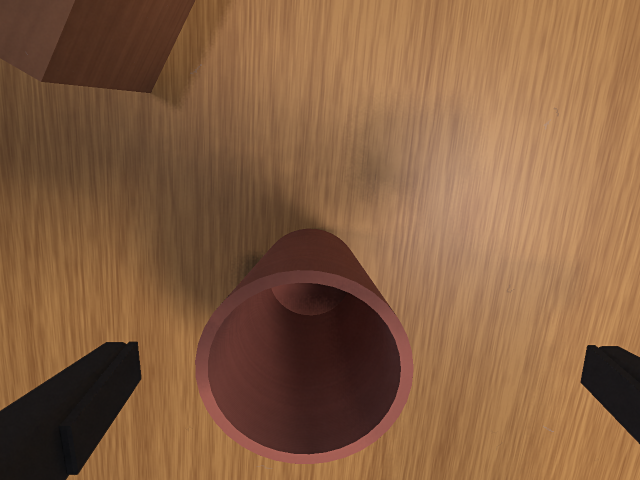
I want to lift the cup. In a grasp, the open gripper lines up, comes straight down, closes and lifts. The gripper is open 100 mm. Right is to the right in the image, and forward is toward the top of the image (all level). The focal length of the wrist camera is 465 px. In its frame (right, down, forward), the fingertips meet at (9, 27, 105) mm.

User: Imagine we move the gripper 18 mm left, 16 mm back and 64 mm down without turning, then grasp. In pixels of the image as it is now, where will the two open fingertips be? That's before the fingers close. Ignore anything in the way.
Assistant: (161, 307) and (432, 310)

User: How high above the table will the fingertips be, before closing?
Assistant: 37 mm

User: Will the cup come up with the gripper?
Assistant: Yes
